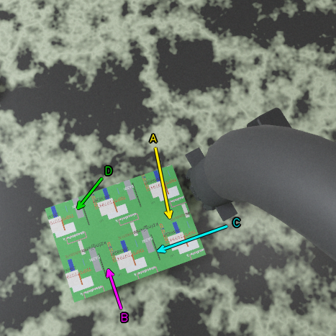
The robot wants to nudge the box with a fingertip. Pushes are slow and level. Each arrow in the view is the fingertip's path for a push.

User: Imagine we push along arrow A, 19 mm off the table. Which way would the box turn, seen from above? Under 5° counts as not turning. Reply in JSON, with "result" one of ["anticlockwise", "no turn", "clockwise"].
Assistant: {"result": "clockwise"}
